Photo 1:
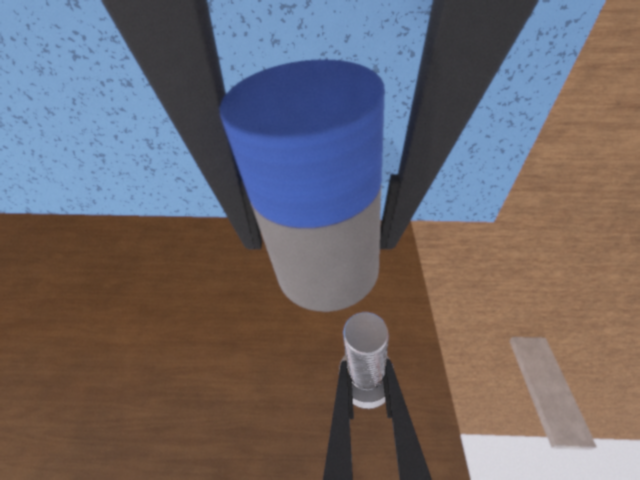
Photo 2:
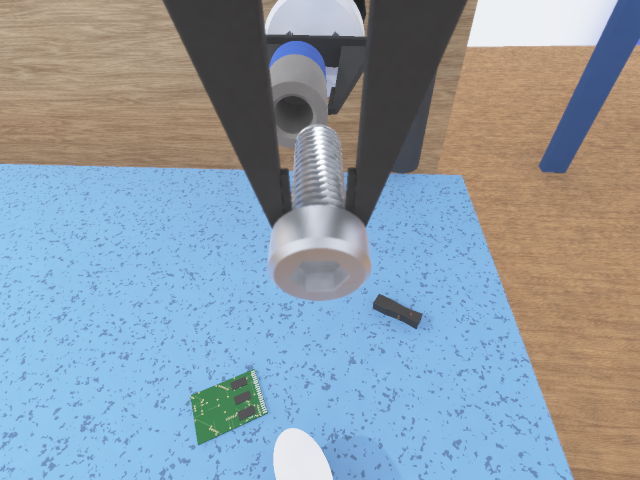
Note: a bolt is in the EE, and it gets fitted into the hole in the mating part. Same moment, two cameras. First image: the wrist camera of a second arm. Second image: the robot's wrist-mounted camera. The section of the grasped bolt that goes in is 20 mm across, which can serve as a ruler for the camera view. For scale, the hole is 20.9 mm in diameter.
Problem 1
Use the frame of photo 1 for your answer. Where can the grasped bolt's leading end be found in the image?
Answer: (365, 332)
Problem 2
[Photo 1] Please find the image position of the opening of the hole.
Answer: (327, 266)
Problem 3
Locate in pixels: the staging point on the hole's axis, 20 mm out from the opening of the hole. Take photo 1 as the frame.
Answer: (331, 296)
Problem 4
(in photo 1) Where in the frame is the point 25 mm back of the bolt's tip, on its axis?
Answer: (366, 353)
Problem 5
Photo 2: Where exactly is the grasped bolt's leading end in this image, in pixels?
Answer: (317, 144)
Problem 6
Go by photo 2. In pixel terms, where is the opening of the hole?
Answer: (293, 117)
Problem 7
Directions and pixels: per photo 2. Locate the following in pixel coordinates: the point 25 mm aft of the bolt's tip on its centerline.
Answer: (318, 181)
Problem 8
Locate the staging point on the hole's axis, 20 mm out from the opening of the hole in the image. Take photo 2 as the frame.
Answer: (291, 136)
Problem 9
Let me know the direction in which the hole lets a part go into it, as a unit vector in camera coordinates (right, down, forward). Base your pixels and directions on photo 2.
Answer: [-0.01, -0.72, 0.69]
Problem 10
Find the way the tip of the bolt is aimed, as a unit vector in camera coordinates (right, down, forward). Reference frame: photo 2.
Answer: [-0.01, -0.75, 0.66]
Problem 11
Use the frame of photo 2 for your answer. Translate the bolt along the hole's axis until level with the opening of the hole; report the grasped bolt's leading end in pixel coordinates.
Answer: (317, 104)
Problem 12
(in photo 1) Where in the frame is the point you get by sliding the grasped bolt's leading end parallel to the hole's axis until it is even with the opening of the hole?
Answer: (364, 280)
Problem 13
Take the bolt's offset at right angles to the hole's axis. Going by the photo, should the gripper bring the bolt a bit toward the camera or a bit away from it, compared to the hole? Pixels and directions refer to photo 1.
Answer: A bit away from the camera, 7.2 mm.
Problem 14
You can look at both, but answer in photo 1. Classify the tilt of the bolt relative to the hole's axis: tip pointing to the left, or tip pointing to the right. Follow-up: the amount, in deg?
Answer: 0°
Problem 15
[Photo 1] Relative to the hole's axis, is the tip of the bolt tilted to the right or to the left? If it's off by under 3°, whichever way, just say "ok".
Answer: ok
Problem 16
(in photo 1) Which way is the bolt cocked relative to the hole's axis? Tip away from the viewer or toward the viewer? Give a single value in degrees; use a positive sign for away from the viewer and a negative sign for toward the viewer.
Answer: -3
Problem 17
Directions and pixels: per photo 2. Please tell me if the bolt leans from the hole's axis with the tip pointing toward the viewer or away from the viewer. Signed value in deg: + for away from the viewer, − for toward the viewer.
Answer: -3
